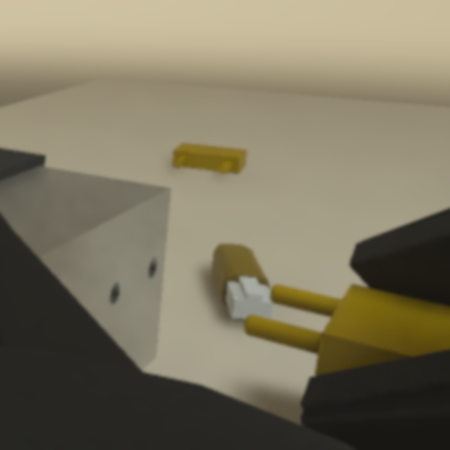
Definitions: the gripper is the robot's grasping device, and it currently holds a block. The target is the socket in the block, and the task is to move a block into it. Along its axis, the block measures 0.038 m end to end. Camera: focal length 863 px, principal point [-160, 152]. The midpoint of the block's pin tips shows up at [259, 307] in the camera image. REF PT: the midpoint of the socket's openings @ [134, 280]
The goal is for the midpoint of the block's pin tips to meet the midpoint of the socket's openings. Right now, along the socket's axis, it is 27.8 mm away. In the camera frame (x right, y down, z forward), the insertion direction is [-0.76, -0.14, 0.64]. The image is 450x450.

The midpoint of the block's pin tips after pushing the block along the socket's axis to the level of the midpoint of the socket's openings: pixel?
[138, 278]

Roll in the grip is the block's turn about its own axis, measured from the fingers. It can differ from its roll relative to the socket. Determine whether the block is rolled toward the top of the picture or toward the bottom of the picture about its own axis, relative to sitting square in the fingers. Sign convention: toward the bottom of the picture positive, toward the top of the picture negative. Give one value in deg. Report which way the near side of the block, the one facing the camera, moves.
-26

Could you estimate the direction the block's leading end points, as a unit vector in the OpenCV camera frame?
[-0.78, -0.16, 0.60]

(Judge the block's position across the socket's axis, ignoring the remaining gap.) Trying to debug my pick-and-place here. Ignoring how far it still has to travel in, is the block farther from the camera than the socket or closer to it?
Farther

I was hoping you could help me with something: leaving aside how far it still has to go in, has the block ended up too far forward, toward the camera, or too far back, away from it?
back

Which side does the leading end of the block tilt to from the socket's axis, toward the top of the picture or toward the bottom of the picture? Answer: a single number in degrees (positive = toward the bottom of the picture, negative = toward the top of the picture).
-1

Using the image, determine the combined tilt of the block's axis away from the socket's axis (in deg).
3
